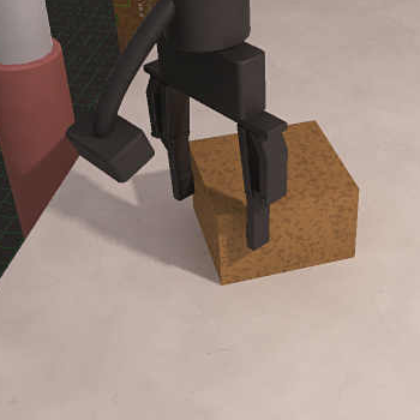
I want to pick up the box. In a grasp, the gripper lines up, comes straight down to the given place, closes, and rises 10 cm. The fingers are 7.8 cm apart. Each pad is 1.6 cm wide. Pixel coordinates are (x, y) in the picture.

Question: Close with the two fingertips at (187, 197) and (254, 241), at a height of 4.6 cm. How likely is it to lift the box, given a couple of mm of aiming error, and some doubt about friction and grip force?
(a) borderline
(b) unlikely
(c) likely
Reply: b
